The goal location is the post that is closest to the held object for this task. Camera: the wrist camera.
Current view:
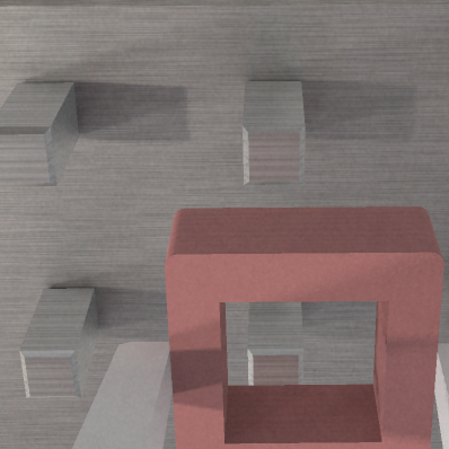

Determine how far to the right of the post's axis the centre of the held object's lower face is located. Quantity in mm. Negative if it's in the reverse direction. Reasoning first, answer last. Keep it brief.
Leading end at [300, 320], post at [274, 157]
Gap along the axis ≈ 73.2 mm
Pushed straight on, it lands at [290, 112]
Its miss has a component of 17.4 px right
Scale that way ≈ 6.09 px/mm
Offset = 17.4 / 6.09 = 2.9 mm
So: 2.9
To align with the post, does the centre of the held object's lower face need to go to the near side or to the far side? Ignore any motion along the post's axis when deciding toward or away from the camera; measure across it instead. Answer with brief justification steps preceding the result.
Leading end at [300, 320], post at [274, 157]
Gap along the axis ≈ 73.2 mm
Pushed straight on, it lands at [290, 112]
Its miss has a component of 44.4 px to the near side
Scale that way ≈ 5.93 px/mm
Offset = 44.4 / 5.93 = 7.5 mm
So: Far side
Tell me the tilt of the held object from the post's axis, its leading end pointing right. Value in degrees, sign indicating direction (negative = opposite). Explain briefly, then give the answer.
Leading end at [300, 320]
10 mm back along its center line: [303, 366]
If it were straight, that would be at [303, 366]
The difference has a component of 0.0 px right
At about 10.05 px/mm, that's 0.0 / 10.05 = 0.0 mm
Its back end leans asin(0.0 / 10) = 0° that way
So: 0
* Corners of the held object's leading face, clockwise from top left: [172, 207], [429, 205], [415, 421], [185, 423]
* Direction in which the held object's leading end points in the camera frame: [-0.01, -0.52, 0.86]
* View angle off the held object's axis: 27°
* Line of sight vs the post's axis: 19°
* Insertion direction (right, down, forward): [-0.01, -0.52, 0.86]
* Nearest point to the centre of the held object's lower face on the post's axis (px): [276, 381]
